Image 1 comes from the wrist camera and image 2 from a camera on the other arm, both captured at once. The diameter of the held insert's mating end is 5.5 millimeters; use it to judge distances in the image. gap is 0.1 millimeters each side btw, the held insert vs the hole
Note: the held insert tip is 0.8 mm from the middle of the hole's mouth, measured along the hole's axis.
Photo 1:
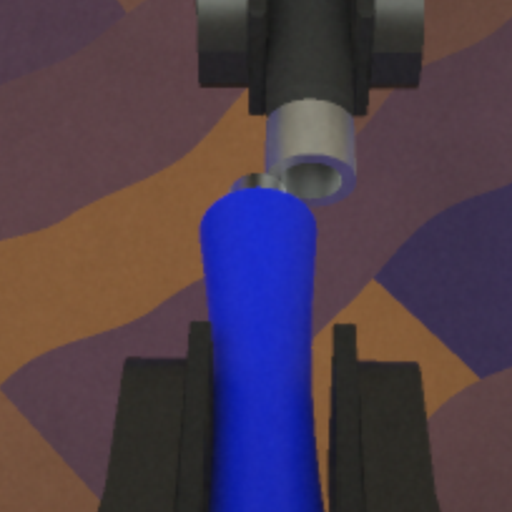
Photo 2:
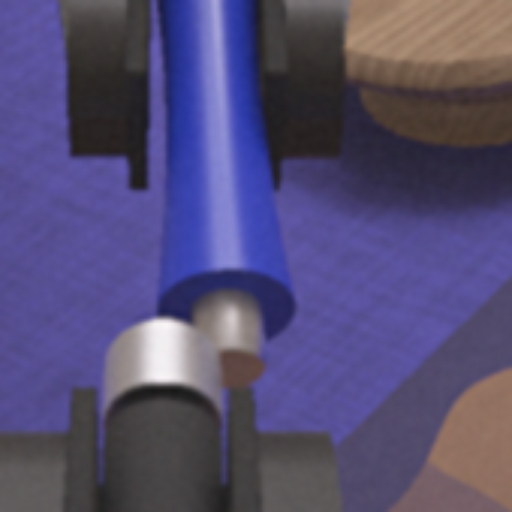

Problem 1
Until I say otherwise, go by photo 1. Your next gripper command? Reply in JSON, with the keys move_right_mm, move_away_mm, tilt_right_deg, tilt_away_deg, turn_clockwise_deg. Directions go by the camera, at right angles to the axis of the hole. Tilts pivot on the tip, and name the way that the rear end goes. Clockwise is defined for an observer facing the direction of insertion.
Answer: {"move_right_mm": 5.0, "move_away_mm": -1.1, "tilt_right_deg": -2, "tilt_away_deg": 15, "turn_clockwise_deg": 0}
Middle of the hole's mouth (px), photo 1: (310, 180)
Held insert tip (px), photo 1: (257, 194)
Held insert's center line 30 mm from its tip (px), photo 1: (264, 448)
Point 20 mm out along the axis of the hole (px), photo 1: (313, 375)
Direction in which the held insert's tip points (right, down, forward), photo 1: [-0.03, -0.54, 0.84]
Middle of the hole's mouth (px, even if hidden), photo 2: (162, 365)
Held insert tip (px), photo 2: (229, 369)
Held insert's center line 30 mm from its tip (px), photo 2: (210, 67)
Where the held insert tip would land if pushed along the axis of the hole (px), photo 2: (230, 377)
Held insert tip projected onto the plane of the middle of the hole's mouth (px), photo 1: (257, 187)
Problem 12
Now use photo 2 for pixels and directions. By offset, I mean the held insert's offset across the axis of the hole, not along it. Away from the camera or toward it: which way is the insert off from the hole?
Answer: away
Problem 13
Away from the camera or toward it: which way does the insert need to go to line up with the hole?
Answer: toward
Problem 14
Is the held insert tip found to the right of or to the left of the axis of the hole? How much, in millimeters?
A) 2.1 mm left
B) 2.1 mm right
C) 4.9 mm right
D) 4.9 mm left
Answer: C
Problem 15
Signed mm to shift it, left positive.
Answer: 4.9 mm
